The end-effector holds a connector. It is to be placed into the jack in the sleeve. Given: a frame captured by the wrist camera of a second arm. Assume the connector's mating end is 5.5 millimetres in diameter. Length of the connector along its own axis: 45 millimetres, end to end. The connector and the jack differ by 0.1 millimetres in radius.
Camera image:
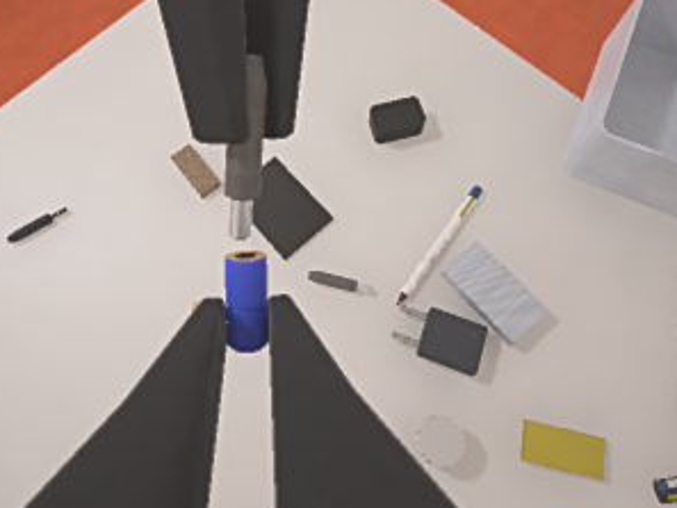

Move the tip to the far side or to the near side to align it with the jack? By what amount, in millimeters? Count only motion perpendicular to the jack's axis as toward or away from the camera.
Unclear from this view: somewhere between 6.0 mm to the near side and 4.0 mm to the far side. I'd look again from closer, or from another side.
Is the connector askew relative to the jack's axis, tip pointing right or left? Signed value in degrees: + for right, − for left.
-4.7
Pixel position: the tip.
(239, 238)
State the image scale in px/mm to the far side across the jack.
1.0
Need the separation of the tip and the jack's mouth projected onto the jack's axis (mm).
4.4 mm
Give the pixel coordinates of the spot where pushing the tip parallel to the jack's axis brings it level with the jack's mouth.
(240, 255)
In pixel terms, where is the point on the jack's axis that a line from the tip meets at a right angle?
(245, 238)
